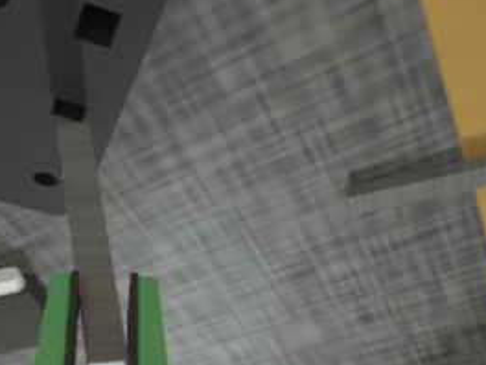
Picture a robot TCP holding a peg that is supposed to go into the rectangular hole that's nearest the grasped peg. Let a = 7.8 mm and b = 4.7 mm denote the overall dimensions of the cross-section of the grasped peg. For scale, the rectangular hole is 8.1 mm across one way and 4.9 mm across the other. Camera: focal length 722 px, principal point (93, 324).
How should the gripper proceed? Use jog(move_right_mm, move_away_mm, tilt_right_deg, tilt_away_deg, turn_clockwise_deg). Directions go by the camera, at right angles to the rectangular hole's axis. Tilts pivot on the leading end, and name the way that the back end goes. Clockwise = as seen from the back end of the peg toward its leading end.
jog(-1.7, -3.4, -10, -1, 17)
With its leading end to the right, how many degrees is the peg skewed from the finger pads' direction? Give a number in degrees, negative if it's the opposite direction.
-9
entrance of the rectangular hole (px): (68, 110)
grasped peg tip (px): (73, 131)
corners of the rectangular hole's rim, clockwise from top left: (55, 97), (87, 107), (81, 122), (50, 113)
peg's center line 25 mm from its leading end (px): (83, 202)
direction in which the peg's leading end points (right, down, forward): [-0.11, -0.81, 0.57]
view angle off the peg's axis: 40 deg
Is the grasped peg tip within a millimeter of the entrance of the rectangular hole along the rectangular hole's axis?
no
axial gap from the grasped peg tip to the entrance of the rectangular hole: 3.6 mm
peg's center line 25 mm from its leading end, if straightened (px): (65, 199)
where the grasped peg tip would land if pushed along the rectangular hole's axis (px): (74, 122)
